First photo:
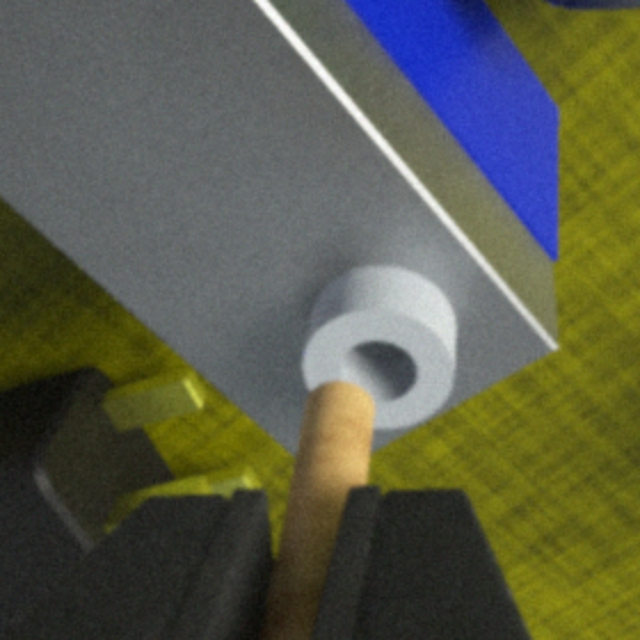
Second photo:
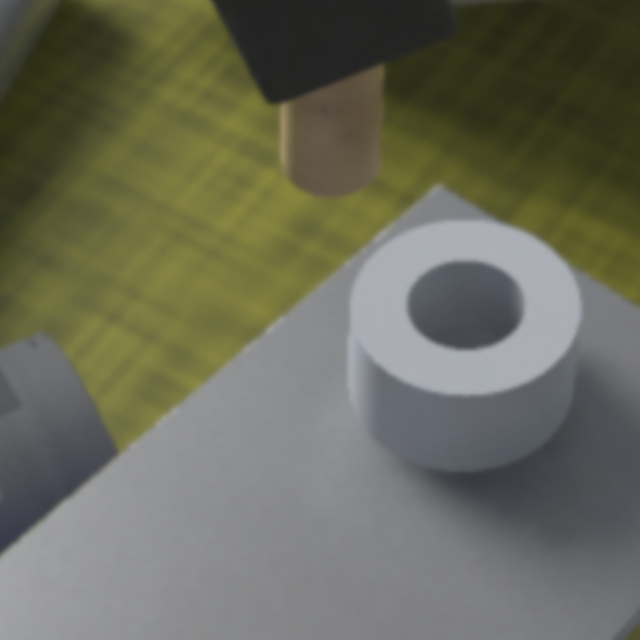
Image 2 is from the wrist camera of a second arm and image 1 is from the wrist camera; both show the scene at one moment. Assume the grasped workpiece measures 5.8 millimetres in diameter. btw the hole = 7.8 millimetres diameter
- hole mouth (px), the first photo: x=378, y=371
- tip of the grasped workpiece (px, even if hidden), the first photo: x=341, y=401
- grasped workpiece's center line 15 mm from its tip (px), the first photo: x=321, y=529
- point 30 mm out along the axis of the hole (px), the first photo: x=352, y=599
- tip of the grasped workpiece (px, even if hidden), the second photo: x=330, y=170
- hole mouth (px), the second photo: x=466, y=304
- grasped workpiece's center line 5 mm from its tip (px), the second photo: x=331, y=110
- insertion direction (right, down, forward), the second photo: [-0.11, 0.78, 0.62]
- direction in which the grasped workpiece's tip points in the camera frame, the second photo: [-0.11, 0.78, 0.62]
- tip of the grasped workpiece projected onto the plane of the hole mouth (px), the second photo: x=330, y=348
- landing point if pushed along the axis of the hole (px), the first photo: x=357, y=294
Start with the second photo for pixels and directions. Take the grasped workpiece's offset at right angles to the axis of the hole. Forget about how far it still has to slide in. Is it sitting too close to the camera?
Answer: Yes
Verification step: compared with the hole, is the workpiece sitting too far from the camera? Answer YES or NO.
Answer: NO
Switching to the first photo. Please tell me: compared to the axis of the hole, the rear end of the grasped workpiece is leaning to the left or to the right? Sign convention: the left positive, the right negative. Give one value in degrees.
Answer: 0
